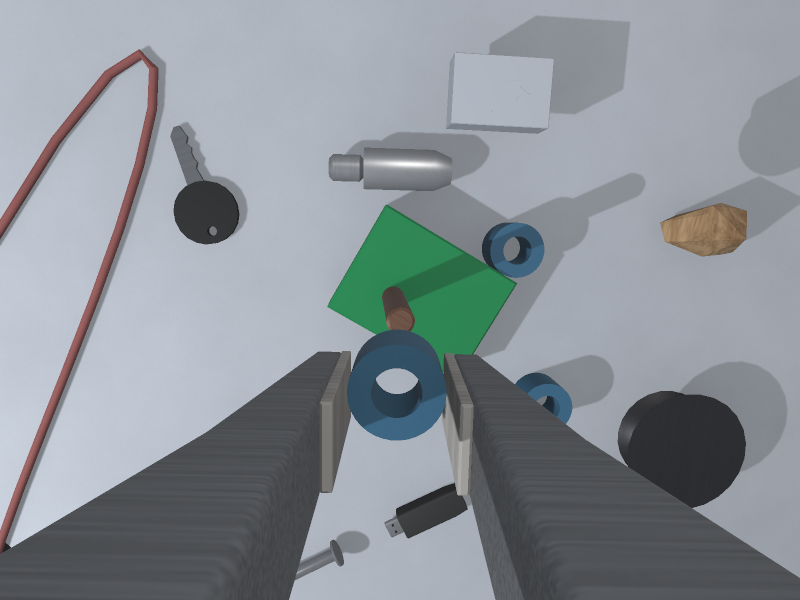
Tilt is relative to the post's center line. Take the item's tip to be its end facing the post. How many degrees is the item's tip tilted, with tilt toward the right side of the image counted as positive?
3°

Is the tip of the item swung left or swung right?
It's swung right.

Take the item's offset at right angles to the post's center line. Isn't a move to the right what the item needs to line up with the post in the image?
Yes

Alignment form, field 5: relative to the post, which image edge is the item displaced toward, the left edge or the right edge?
Left edge

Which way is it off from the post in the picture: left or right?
Left

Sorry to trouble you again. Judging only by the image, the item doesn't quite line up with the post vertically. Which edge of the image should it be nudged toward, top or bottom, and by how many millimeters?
Top, 6.9 mm

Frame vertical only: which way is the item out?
Toward the bottom
